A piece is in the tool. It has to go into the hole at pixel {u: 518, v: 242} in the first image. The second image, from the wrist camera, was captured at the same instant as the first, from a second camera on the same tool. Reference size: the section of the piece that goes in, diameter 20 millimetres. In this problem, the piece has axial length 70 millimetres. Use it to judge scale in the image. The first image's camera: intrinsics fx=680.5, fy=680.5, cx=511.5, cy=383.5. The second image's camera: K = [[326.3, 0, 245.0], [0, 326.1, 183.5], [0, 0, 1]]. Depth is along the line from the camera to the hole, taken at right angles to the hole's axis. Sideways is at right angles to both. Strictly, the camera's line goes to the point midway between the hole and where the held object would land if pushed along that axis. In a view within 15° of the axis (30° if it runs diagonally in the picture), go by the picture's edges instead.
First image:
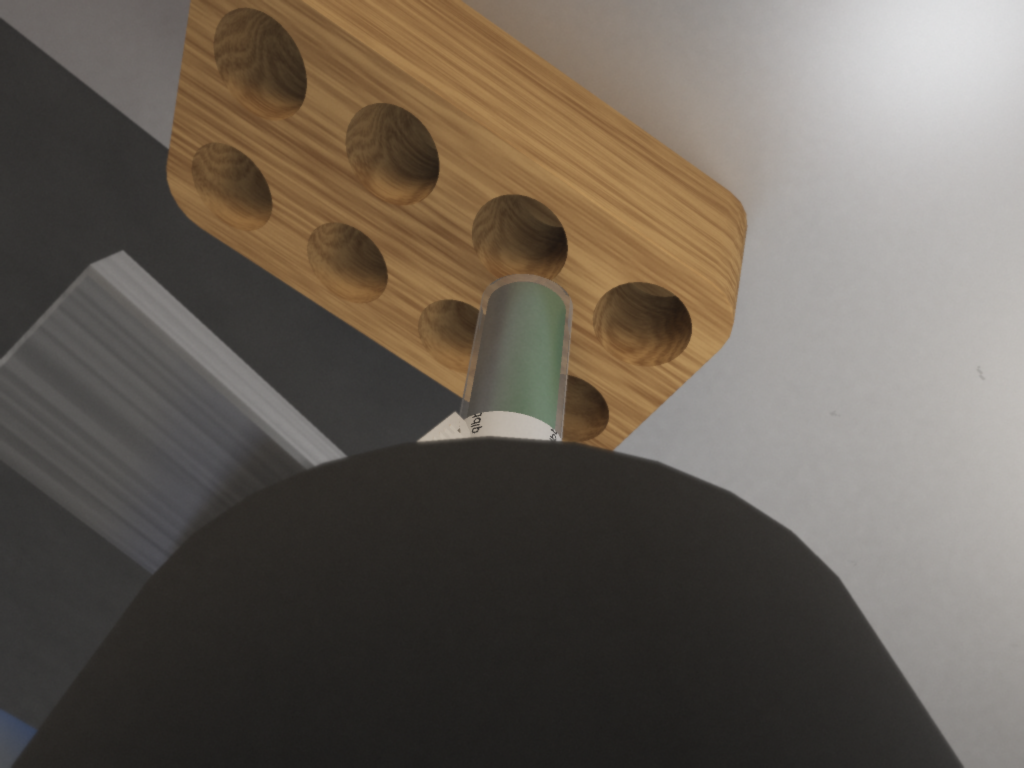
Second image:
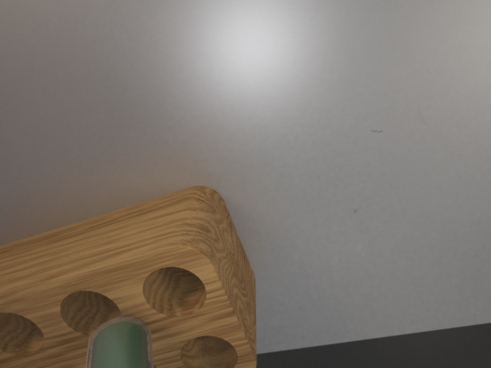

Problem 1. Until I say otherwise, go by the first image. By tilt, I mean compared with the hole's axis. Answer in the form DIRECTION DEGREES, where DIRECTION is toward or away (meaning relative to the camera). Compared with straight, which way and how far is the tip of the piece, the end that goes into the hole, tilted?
toward 8.9

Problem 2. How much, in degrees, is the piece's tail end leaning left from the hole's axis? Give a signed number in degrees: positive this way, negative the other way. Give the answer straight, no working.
-17.1

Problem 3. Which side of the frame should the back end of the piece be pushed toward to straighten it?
Left

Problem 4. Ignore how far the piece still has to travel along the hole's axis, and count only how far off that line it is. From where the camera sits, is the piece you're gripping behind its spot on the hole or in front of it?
Behind

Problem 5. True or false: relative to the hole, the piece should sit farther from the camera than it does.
False
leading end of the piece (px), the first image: (527, 303)
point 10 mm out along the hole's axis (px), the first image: (503, 264)
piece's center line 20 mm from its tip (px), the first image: (517, 377)
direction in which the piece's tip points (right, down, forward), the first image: [0.12, -0.81, 0.58]
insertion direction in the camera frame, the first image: [0.32, -0.59, 0.74]
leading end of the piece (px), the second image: (120, 336)
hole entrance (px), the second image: (91, 314)
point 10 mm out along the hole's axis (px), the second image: (77, 338)
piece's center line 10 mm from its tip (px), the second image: (120, 362)
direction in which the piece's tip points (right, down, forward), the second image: [-0.31, -0.41, 0.86]
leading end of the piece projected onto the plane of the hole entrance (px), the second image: (125, 327)
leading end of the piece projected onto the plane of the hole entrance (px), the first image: (533, 294)

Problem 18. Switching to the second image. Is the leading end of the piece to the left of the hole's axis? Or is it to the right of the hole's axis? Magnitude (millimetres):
12 mm right

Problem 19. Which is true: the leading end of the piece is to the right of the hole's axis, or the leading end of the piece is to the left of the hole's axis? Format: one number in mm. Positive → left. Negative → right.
-12
